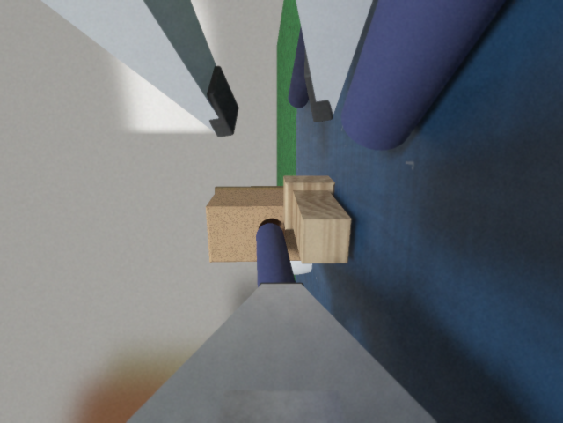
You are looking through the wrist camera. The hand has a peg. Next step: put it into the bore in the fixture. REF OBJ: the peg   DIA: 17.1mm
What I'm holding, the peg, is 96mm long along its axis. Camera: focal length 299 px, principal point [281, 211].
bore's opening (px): [271, 230]
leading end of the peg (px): [269, 236]
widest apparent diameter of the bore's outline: 27 px
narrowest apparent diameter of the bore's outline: 25 px
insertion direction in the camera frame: [-0.05, -0.29, 0.95]
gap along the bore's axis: 9 mm
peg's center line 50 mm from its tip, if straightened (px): [271, 276]
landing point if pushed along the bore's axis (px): [269, 231]

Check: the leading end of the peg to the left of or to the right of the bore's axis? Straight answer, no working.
left

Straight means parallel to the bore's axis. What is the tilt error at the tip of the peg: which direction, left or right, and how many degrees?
Left, 3°

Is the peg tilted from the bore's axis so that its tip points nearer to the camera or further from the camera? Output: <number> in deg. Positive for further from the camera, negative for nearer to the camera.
-1

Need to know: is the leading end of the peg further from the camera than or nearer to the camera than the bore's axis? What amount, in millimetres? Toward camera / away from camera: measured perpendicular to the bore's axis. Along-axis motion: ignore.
0 mm
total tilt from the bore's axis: 3 degrees
